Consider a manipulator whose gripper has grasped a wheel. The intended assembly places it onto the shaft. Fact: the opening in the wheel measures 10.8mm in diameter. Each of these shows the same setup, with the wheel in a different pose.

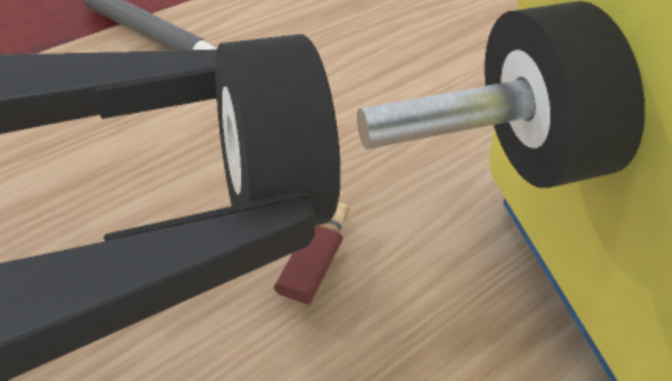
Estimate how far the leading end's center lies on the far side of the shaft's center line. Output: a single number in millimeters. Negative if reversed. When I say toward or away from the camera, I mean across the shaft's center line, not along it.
5

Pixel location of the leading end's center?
(314, 126)

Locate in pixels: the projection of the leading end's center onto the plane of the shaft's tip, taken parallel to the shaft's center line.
(355, 119)

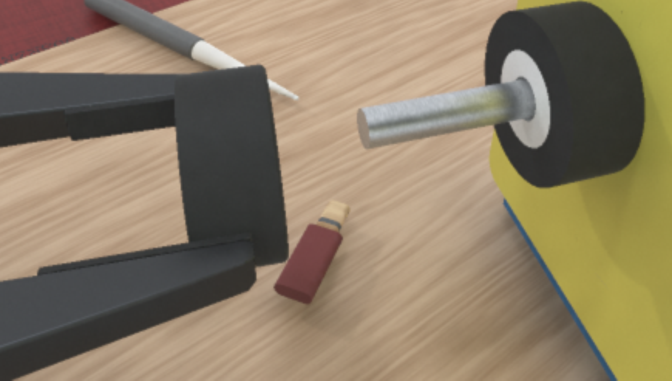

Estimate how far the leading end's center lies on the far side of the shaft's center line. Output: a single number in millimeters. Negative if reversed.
3

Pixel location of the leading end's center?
(276, 160)

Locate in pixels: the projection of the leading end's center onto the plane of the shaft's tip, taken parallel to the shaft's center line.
(362, 143)

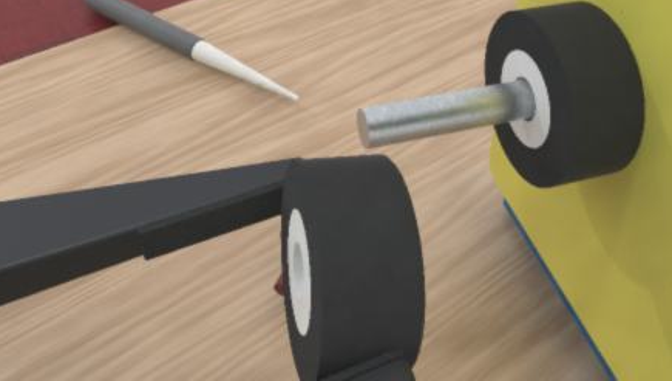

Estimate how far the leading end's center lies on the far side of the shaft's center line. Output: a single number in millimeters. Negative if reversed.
-11

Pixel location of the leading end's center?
(390, 260)

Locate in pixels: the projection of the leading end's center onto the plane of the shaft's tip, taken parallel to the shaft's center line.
(403, 257)
